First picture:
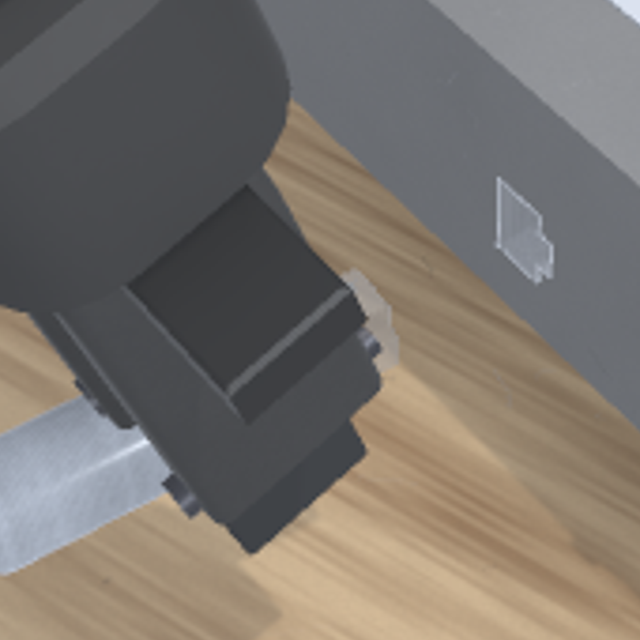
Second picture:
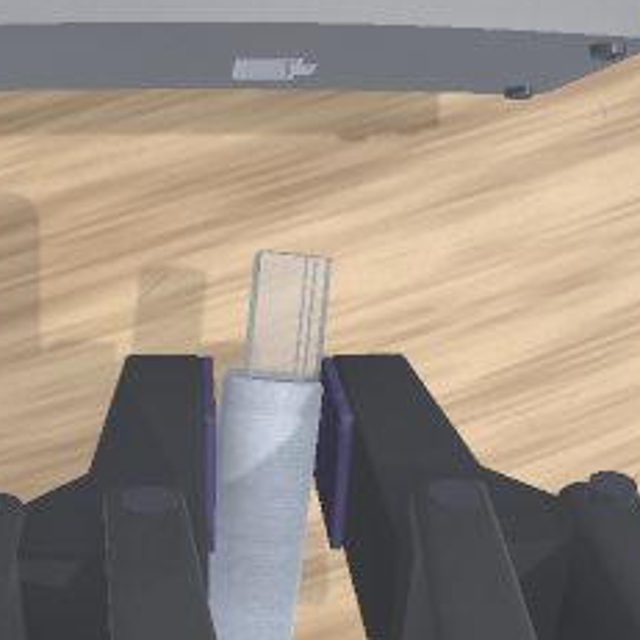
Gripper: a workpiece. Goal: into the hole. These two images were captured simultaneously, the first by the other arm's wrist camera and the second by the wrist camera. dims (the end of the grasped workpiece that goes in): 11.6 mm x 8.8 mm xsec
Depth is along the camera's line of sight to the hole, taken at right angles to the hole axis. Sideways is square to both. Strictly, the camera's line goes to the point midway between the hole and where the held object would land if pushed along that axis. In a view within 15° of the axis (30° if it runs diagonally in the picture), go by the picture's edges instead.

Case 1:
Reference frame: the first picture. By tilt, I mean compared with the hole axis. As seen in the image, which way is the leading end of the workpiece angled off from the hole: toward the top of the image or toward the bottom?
bottom
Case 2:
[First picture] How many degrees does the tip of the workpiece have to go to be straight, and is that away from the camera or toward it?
2°, away from the camera
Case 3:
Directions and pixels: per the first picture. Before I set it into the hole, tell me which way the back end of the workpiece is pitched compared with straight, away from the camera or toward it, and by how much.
Away from the camera by 2°
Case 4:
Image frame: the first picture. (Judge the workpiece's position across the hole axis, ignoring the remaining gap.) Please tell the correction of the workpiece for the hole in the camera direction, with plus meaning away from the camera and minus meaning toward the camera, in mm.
+5 mm
